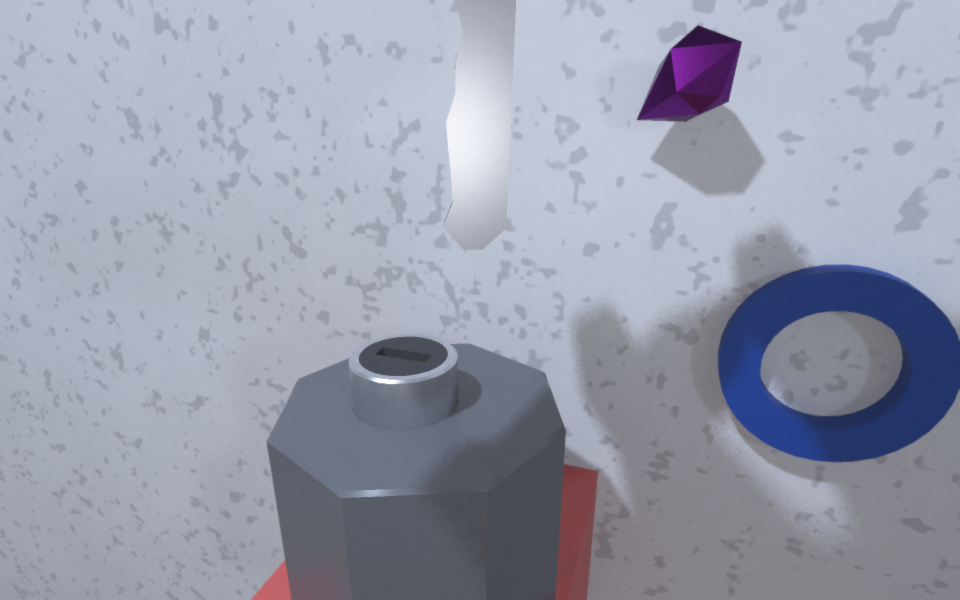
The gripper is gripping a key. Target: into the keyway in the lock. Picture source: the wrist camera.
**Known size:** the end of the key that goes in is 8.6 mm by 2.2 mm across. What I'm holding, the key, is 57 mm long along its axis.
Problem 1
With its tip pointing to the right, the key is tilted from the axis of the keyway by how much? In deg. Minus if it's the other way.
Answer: -1
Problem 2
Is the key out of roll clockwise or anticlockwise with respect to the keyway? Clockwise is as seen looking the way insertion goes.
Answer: Anticlockwise
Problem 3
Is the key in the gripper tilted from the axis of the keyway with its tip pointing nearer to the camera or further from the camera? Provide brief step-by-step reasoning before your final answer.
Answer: If it were straight, the key would be seen about 75° from end-on
It's seen about 69° from end-on
Its rear end leans 75 - 69 = 6° nearer to the camera, so its tip points further from the camera
Answer: Further
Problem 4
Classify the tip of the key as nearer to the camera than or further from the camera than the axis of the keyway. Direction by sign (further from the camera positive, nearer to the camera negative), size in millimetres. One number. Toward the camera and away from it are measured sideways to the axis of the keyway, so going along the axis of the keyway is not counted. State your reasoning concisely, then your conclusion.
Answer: Tip at [472, 246], keyway at [403, 355]
Gap along the axis ≈ 21.5 mm
Pushed straight in, it lands at [473, 389]
Its miss has a component of 37.0 px nearer to the camera
Scale that way ≈ 3.02 px/mm
Offset = 37.0 / 3.02 = 12.3 mm
Answer: -12.3
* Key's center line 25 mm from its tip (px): [476, 38]
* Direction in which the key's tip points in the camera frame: [-0.02, 0.90, 0.44]
